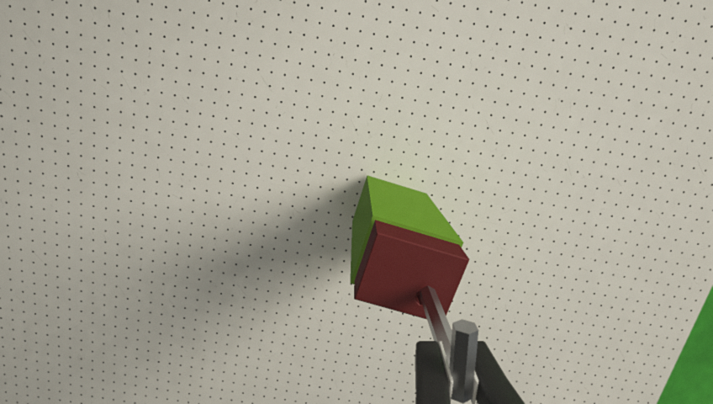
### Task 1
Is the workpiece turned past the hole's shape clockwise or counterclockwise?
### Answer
counterclockwise
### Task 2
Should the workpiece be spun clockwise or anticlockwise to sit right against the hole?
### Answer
clockwise
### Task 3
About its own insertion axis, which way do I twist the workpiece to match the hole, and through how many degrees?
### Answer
Clockwise, through 17 degrees.
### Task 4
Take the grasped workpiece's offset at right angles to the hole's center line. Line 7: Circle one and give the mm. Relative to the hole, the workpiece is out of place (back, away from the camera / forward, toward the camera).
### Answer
Forward, toward the camera, 3.1 mm
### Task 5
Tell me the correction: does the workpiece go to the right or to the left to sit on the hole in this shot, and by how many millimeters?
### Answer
To the left, 2.8 millimeters
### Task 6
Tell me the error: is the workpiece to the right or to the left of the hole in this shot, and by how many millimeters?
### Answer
To the right, 2.8 millimeters
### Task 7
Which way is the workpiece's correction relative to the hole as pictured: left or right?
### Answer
Left
